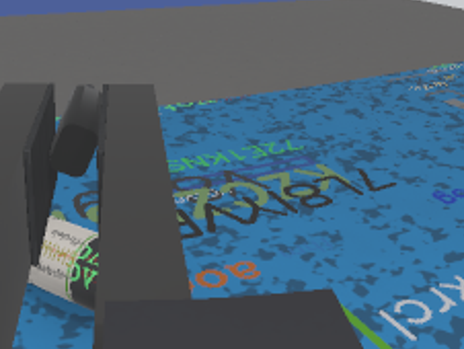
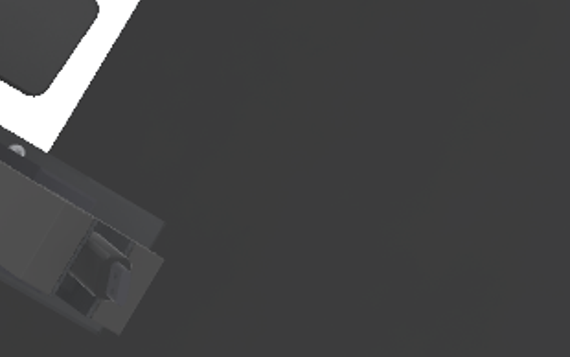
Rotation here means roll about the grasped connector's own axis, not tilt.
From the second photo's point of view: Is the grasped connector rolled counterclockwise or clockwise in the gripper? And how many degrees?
22° counterclockwise

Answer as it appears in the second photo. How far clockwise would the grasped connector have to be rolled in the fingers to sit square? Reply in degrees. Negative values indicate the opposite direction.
22

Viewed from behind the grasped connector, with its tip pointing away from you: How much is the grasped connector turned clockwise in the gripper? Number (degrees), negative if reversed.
22
